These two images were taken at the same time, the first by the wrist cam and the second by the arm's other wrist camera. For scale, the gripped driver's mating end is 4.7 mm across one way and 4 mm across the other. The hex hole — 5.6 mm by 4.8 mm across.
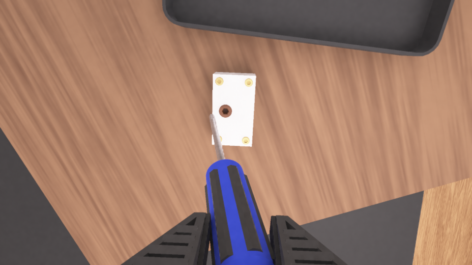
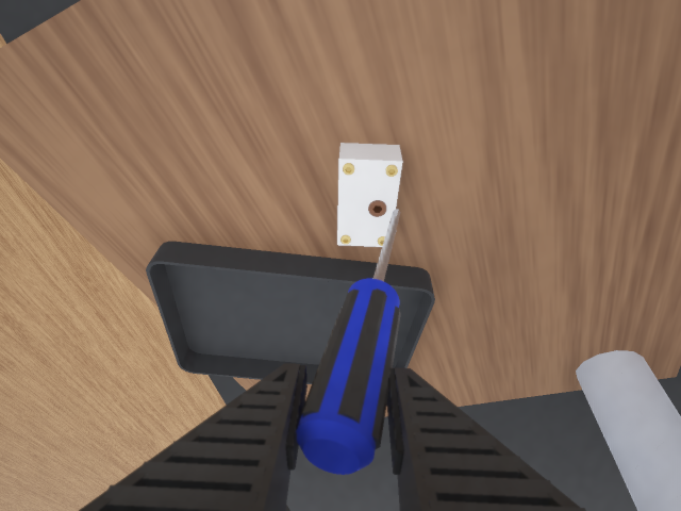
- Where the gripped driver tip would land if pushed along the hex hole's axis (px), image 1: [212, 114]
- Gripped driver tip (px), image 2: [396, 212]
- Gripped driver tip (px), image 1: [211, 116]
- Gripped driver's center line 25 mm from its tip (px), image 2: [391, 231]
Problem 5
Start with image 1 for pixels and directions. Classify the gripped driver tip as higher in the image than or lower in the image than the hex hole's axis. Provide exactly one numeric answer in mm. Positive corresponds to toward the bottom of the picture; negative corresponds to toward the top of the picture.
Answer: 3
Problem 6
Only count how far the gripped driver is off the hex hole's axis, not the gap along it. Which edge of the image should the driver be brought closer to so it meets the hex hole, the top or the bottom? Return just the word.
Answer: top
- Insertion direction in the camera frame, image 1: [0.04, -0.30, 0.95]
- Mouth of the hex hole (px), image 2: [377, 209]
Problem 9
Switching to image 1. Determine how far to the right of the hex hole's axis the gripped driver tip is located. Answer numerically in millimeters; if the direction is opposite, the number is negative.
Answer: -11
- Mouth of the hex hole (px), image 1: [225, 111]
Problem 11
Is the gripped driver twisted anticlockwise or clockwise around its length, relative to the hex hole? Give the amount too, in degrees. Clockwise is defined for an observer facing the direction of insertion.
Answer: Can't tell exactly from this view: somewhere between 14° clockwise and 24° anticlockwise. A closer look or another angle would help.
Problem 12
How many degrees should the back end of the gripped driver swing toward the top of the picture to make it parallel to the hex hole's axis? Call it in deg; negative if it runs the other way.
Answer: 9
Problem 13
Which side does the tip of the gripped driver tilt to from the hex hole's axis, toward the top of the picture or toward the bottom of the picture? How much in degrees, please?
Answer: 9° up
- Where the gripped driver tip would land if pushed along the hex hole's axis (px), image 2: [395, 206]
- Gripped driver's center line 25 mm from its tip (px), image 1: [214, 129]
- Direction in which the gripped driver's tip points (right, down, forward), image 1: [-0.16, -0.44, 0.88]
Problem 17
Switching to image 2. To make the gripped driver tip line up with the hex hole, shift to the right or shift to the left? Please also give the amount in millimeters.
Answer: 11 mm left
